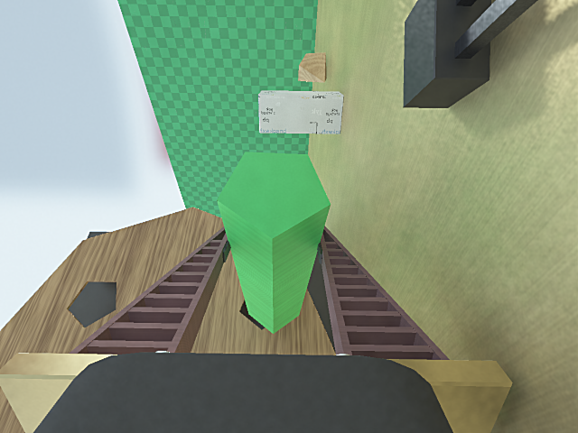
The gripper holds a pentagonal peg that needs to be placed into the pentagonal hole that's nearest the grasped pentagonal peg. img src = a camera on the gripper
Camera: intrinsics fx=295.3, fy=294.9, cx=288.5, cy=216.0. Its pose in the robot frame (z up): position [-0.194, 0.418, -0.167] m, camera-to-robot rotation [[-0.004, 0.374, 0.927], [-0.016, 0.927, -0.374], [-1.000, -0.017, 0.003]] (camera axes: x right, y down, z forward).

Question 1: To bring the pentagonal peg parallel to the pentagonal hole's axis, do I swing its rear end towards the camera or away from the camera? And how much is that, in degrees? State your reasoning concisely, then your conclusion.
If it were straight, the pentagonal peg would be seen about 16° from end-on
It's seen about 15° from end-on
Its rear end leans 16 - 15 = 1° towards the camera, so its tip points away from the camera
Answer: 1° away
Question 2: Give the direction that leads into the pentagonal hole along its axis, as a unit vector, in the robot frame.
[0.98, 0.18, 0.00]
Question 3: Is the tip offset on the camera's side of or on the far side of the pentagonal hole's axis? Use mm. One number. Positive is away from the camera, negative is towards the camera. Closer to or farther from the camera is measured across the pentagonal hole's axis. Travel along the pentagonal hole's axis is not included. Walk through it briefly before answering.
Tip at (274, 306), pentagonal hole at (263, 304)
Gap along the axis ≈ 12.8 mm
Pushed straight in, it lands at (274, 311)
Its miss has a component of 9.2 px towards the camera
Scale that way ≈ 1.23 px/mm
Offset = 9.2 / 1.23 = 7.5 mm
Answer: -7.5
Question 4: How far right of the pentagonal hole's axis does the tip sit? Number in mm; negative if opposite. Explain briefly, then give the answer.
Tip at (274, 306), pentagonal hole at (263, 304)
Gap along the axis ≈ 12.8 mm
Pushed straight in, it lands at (274, 311)
Its miss has a component of 10.1 px right
Scale that way ≈ 1.23 px/mm
Offset = 10.1 / 1.23 = 8.2 mm
Answer: 8.2
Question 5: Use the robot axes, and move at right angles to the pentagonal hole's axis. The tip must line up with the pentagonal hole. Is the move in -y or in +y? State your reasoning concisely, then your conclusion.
Move right ≈ -8.2 mm, along [0.04, -0.23, -0.97]
Move away from the camera ≈ 7.5 mm, along [0.18, -0.96, 0.23]
y: -8.2 × -0.23 + 7.5 × -0.96 = -5.3 mm
Answer: -y
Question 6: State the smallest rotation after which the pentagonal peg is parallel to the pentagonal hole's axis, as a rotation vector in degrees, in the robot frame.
[0, 2, 0]
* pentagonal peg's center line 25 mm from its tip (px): (274, 296)
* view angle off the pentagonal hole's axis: 16°
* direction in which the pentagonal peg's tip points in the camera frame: [-0.04, 0.53, 0.84]
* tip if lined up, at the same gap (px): (262, 299)
